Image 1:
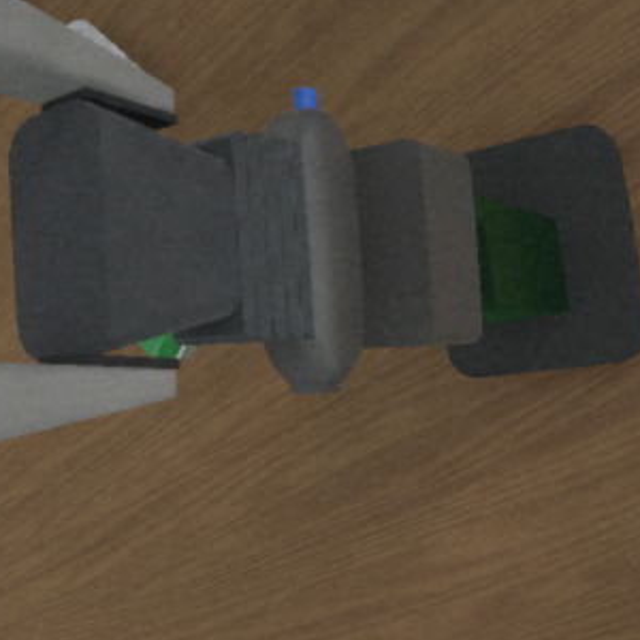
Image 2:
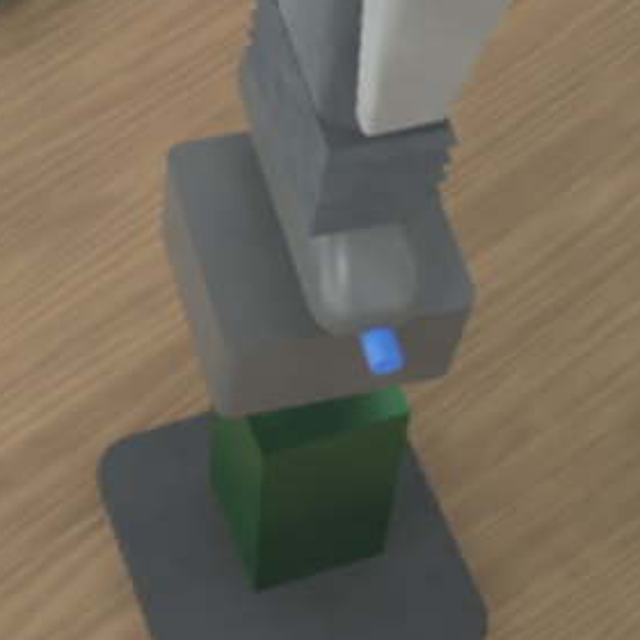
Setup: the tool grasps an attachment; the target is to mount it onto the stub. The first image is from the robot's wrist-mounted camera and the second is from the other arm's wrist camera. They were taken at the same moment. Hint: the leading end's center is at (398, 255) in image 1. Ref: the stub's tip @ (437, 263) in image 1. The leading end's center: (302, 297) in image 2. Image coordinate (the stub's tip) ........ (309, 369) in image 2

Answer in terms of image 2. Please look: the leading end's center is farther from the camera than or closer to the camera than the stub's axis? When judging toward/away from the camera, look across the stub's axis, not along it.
Closer

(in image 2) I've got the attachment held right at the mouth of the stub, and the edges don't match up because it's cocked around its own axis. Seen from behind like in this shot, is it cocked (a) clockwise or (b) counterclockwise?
a

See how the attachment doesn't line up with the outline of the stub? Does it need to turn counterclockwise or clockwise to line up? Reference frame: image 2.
counterclockwise

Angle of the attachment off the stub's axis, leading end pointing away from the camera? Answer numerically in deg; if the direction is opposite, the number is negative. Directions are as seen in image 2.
-1

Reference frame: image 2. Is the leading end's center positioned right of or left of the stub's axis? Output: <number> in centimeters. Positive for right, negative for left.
-0.19

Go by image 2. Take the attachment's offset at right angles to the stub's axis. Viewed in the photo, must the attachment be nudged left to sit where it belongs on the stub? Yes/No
No

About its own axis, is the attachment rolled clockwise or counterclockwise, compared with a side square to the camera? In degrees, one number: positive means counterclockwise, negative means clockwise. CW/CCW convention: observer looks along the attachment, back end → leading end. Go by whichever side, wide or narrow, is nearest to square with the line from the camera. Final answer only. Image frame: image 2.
26
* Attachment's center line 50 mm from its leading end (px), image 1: (210, 240)
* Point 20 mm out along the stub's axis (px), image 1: (392, 258)
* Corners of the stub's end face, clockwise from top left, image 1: (381, 218), (479, 196), (496, 311), (397, 326)
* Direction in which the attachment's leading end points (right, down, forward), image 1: [0.78, -0.08, 0.62]
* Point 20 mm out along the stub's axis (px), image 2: (315, 297)
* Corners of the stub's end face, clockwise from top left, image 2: (210, 329), (353, 286), (411, 410), (262, 456)
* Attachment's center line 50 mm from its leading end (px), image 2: (352, 58)
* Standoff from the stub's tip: 2.14 cm
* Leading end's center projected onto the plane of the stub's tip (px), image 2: (296, 375)
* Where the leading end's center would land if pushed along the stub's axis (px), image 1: (446, 260)

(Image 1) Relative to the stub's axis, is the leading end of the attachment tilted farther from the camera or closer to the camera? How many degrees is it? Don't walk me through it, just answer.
Closer, 4°

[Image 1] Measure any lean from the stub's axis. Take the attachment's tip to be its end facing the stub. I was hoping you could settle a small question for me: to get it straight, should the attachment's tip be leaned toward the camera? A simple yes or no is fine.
No

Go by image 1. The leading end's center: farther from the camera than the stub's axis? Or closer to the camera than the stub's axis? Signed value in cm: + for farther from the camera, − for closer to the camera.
-0.20

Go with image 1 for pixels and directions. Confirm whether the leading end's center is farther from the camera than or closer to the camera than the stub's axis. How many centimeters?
Closer, 0.20 cm
